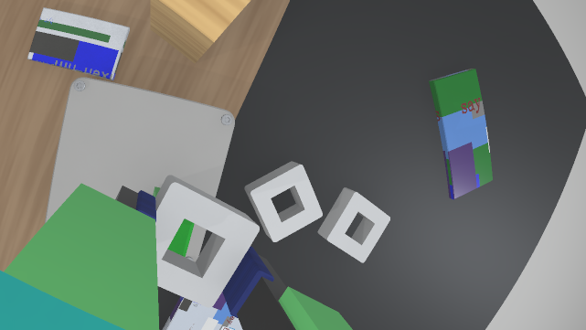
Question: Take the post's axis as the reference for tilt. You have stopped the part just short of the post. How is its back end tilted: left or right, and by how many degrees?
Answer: Right, 3°
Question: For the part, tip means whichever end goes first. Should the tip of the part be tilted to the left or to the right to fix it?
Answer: The tip should be tilted to the right.
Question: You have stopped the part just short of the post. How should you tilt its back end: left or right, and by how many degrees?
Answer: Left, 3°
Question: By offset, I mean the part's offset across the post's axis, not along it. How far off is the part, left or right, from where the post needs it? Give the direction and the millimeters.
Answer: 7 mm right
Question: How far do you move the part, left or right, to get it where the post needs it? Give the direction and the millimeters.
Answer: 7 mm left
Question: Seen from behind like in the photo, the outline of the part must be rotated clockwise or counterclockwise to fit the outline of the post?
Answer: counterclockwise
